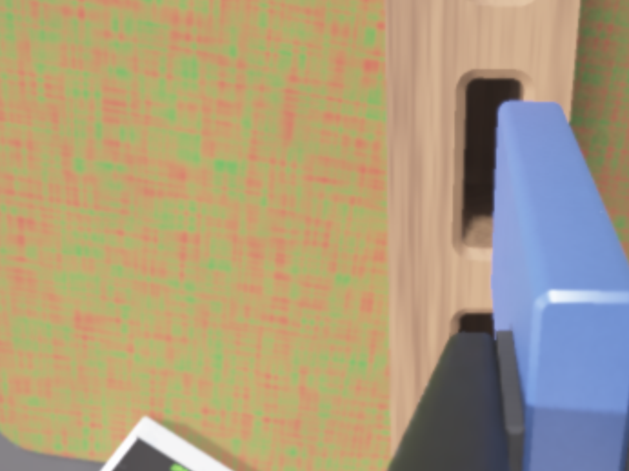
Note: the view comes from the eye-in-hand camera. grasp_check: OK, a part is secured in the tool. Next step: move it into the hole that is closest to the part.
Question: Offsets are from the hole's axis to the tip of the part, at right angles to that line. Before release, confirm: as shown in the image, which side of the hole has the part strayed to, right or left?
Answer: Right
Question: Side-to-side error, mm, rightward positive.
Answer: 5.0 mm
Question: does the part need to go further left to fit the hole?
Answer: yes
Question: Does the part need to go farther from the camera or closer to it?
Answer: Farther from the camera, by 2.3 mm.
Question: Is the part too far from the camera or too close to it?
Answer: Too close to the camera, by 2.3 mm.
